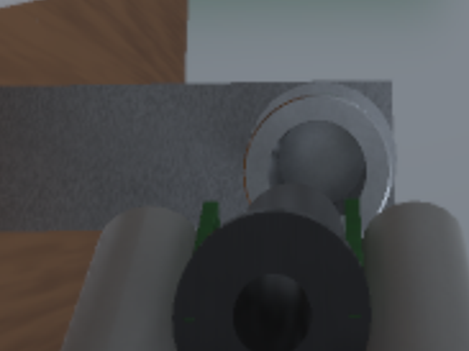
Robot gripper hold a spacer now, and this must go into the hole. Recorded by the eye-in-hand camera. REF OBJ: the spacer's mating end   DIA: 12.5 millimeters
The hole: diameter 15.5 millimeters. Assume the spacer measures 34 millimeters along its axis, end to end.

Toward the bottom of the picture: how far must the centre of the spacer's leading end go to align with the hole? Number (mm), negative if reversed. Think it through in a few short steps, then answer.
Leading end at (291, 238), hole at (317, 171)
Gap along the axis ≈ 40.9 mm
Pushed straight in, it lands at (305, 201)
Its miss has a component of 30.0 px toward the bottom of the picture
Scale that way ≈ 6.74 px/mm
Offset = 30.0 / 6.74 = 4.5 mm
Final answer: -4.5

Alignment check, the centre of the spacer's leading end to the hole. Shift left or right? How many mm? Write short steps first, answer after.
Leading end at (291, 238), hole at (317, 171)
Gap along the axis ≈ 40.9 mm
Pushed straight in, it lands at (305, 201)
Its miss has a component of 11.7 px left
Scale that way ≈ 6.42 px/mm
Offset = 11.7 / 6.42 = 1.8 mm
Final answer: Right, 1.8 mm

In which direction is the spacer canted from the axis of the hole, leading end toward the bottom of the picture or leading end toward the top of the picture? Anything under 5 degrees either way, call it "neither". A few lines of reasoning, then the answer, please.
Leading end at (291, 238)
30 mm back along its center line: (274, 303)
If it were straight, that would be at (273, 287)
The difference has a component of 16.7 px toward the bottom of the picture
At about 12.16 px/mm, that's 16.7 / 12.16 = 1.4 mm
Its tail end leans asin(1.4 / 30) = 3° that way, so its leading end points toward the top of the picture
Final answer: neither

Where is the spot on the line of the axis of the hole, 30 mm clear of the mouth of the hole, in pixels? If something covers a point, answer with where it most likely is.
(310, 189)

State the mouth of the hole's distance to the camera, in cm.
17.0 cm
